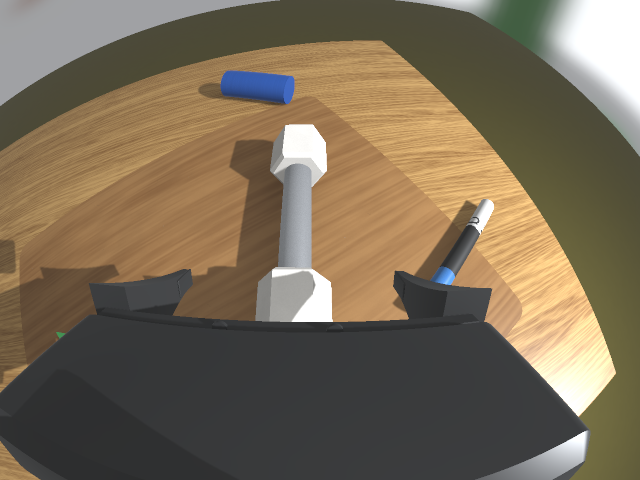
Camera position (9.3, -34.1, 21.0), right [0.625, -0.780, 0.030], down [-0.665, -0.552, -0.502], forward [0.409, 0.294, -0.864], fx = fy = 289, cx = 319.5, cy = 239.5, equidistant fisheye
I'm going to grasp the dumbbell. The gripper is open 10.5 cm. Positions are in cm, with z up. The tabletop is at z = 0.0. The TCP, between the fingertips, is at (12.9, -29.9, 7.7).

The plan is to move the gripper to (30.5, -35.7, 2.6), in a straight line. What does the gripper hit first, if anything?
Nothing

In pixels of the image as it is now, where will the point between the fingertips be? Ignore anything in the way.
(470, 196)

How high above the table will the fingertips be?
2.6 cm
